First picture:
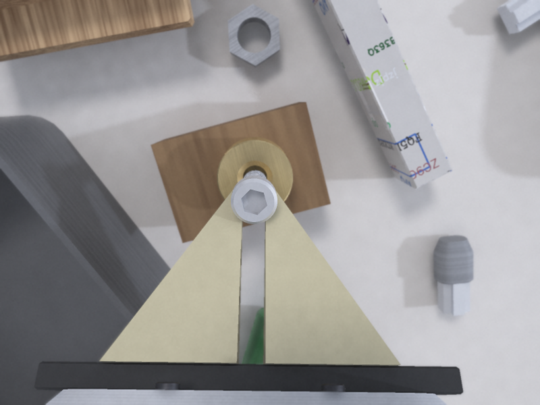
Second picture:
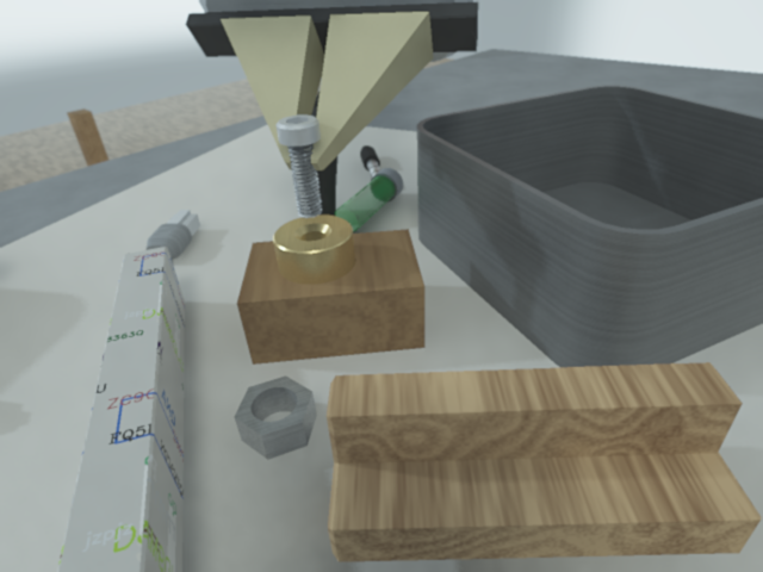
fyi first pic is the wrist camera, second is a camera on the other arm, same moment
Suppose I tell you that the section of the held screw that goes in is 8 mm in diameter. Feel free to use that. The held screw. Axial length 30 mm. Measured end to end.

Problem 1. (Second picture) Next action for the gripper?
It's lined up and straight, so guide it straight in.

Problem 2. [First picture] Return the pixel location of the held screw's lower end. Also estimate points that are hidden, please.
(254, 182)

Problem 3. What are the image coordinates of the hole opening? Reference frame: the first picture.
(254, 178)

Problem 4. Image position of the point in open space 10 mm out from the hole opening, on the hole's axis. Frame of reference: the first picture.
(254, 183)

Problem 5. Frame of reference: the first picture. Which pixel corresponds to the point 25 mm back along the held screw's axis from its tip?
(254, 198)

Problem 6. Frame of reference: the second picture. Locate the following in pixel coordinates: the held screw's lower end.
(310, 213)

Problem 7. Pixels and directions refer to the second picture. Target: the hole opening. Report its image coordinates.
(312, 232)

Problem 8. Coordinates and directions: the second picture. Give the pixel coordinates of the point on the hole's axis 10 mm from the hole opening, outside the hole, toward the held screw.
(308, 204)

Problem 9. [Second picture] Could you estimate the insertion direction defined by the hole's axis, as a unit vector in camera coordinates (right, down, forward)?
[0.05, 0.83, 0.56]

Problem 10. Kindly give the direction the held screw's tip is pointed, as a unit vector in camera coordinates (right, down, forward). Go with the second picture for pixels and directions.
[0.05, 0.83, 0.56]

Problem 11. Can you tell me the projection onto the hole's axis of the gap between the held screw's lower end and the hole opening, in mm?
7 mm

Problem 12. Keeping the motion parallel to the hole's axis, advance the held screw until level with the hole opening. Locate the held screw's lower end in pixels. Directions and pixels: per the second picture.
(312, 232)

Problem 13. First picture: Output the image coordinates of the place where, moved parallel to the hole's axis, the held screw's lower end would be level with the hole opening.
(255, 178)
